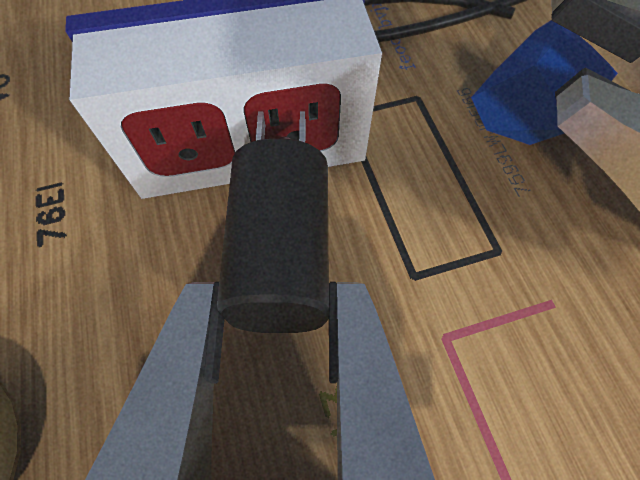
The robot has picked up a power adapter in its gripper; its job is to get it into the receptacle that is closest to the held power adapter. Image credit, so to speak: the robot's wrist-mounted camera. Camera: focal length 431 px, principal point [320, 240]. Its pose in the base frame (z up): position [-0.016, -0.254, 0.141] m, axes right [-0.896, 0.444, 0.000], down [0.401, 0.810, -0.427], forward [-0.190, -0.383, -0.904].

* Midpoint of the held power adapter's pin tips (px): [283, 128]
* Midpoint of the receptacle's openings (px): [294, 125]
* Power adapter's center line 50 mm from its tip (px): [276, 274]
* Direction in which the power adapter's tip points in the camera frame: [0.00, -0.90, 0.43]
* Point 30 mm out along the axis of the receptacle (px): [312, 202]
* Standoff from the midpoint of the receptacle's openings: 2 mm
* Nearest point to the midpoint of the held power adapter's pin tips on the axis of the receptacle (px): [295, 131]
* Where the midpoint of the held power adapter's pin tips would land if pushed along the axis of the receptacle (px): [282, 122]

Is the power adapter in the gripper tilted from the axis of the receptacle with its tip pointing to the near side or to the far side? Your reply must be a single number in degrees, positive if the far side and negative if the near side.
1

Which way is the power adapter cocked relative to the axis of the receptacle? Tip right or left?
Right

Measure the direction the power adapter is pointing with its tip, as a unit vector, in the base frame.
[-0.44, -0.90, 0.00]

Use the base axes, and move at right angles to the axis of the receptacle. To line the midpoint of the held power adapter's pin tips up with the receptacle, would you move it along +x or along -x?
-x

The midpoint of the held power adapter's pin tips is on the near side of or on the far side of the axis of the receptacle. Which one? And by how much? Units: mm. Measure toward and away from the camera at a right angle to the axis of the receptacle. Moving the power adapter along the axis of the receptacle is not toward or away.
Near side, 3 mm

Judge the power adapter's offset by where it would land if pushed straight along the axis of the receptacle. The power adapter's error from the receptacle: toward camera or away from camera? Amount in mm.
Toward camera, 3 mm.

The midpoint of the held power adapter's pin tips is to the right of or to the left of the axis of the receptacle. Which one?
Left

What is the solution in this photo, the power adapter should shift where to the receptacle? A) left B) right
B
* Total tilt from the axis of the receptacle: 12°
